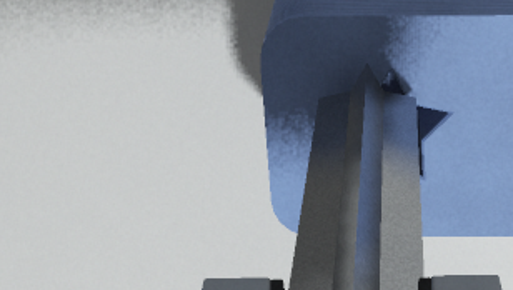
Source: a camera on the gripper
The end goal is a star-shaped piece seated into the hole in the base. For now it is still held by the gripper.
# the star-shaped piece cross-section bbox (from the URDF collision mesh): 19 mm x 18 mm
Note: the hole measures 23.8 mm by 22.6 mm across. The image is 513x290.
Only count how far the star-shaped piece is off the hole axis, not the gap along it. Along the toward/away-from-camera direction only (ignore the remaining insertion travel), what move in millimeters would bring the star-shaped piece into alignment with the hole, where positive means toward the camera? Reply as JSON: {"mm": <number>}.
{"mm": -5.1}

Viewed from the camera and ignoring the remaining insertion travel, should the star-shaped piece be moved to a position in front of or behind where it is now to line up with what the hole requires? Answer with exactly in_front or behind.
behind

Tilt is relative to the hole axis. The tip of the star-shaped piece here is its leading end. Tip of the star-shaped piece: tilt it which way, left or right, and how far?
2° to the left

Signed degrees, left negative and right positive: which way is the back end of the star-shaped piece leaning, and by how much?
-2°

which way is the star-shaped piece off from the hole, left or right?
left

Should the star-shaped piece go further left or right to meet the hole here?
right

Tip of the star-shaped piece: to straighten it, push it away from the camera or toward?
Away
